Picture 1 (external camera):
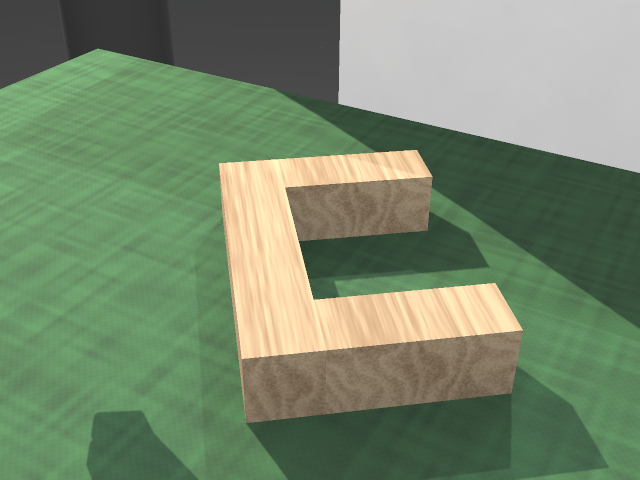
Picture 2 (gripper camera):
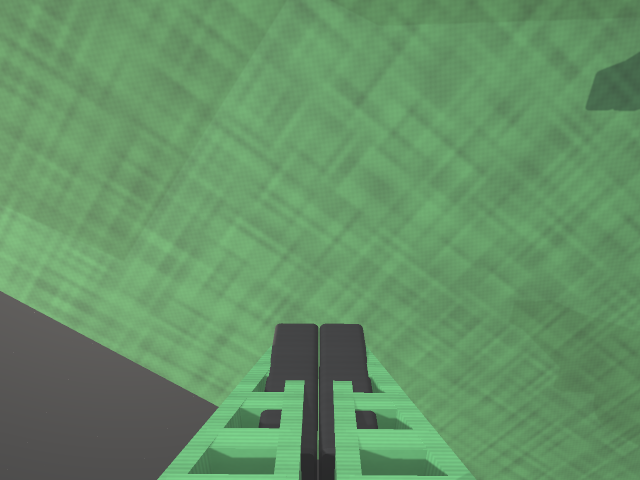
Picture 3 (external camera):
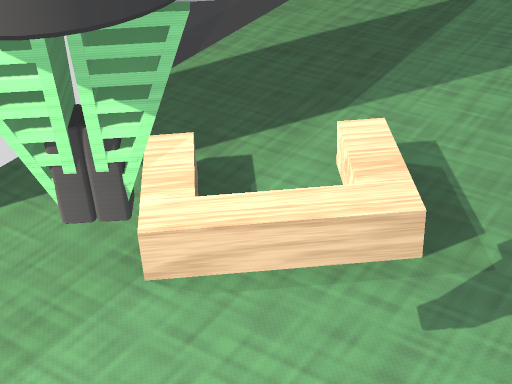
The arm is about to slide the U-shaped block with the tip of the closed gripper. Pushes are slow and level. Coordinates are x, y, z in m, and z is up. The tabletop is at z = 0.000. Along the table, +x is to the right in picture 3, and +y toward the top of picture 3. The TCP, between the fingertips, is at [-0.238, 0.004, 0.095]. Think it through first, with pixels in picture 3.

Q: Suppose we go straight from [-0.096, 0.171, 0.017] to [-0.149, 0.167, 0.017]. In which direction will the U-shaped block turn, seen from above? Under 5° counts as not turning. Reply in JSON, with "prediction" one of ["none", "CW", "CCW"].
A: Center of mass: [276, 203]
Path: [454, 138] to [351, 147]
Looking along the push, its line passes 0.037 m right of the center of mass.
Pushing on the right turns it counterclockwise.
Answer: {"prediction": "CCW"}
